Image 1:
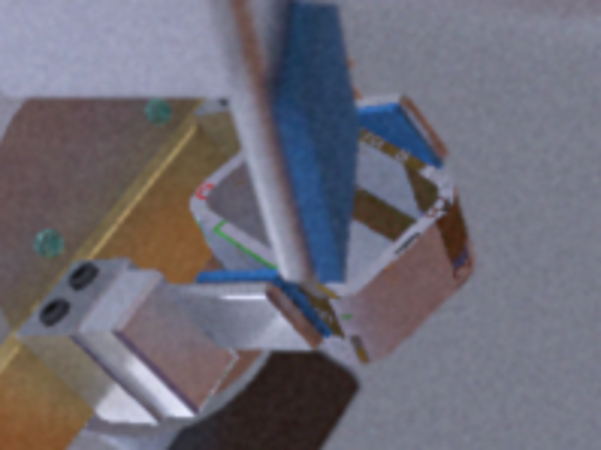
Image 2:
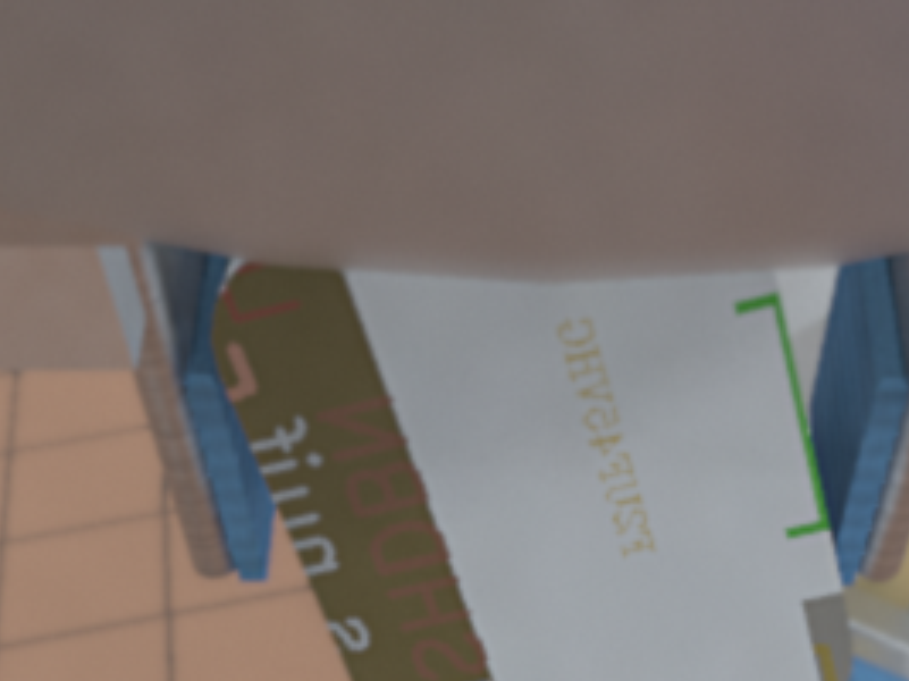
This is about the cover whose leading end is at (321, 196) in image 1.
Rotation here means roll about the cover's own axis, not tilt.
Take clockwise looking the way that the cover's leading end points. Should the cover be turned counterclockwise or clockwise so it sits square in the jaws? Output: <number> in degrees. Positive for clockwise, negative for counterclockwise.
+15

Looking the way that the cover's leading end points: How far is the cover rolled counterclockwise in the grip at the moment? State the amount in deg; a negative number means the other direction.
+15

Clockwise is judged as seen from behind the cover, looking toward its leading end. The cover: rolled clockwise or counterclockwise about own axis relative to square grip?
Counterclockwise

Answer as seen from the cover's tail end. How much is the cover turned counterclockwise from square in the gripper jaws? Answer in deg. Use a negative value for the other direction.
+15
